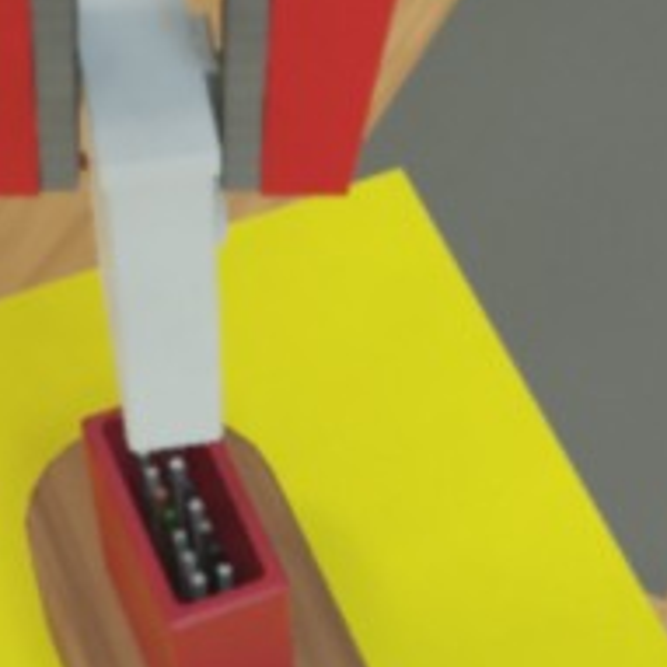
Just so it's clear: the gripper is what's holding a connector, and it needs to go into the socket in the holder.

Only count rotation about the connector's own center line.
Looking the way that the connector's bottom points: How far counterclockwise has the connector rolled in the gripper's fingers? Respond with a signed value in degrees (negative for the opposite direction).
8
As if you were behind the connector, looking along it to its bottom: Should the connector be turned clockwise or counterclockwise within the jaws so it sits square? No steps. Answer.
Clockwise
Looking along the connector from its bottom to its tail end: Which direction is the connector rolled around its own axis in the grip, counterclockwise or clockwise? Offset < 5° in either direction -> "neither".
Clockwise
